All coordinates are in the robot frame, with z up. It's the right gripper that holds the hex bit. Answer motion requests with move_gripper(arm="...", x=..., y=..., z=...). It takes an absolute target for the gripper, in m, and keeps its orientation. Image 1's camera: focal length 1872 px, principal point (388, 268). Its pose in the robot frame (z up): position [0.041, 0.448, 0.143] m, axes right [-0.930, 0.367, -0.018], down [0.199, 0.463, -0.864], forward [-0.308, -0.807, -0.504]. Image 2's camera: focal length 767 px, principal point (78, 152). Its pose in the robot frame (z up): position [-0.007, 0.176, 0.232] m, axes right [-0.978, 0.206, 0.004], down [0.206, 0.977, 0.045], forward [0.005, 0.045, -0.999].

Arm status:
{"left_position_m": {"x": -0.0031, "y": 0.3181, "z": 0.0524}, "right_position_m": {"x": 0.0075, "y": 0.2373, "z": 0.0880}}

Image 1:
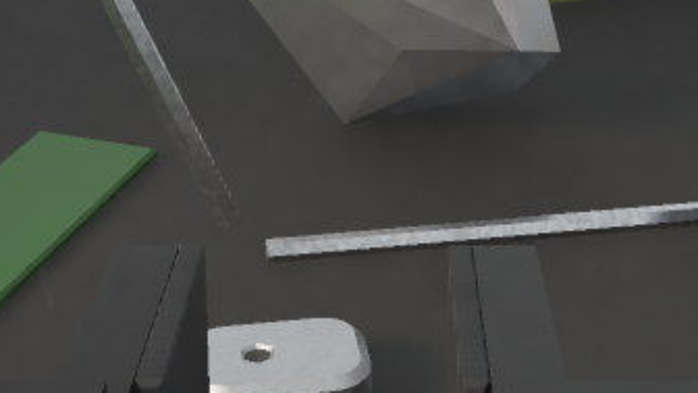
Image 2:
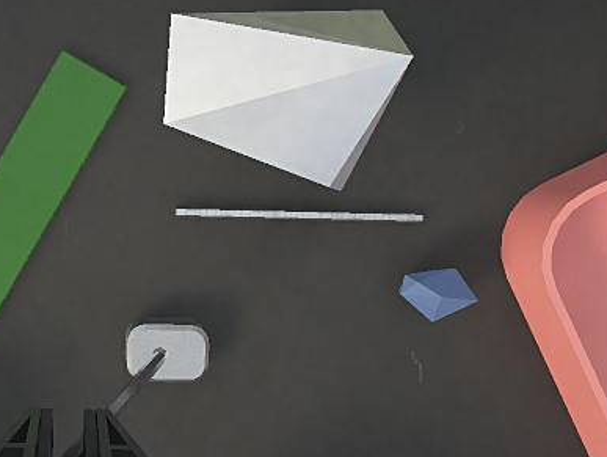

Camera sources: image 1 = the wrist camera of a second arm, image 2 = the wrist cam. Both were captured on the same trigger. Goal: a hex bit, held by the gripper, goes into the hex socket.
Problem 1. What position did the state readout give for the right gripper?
{"x": 0.0075, "y": 0.2373, "z": 0.0880}
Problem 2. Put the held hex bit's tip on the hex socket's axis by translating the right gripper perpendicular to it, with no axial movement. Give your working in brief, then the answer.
Now at {"x": 0.0075, "y": 0.2373, "z": 0.0880}
Move by {"x": -0.0011, "y": 0.0050, "z": 0.0000}
x: 0.0075 - 0.0011 = 0.0064
y: 0.2373 + 0.0050 = 0.2423
z: 0.0880 + 0.0000 = 0.0880
Final answer: move_gripper(arm="right", x=0.0064, y=0.2423, z=0.0880)
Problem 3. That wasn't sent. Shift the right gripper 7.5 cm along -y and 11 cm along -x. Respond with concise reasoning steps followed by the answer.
Now at {"x": 0.0075, "y": 0.2373, "z": 0.0880}
Move by {"x": -0.1100, "y": -0.0750, "z": 0.0000}
x: 0.0075 - 0.1100 = -0.1025
y: 0.2373 - 0.0750 = 0.1623
z: 0.0880 + 0.0000 = 0.0880
Final answer: move_gripper(arm="right", x=-0.1025, y=0.1623, z=0.0880)
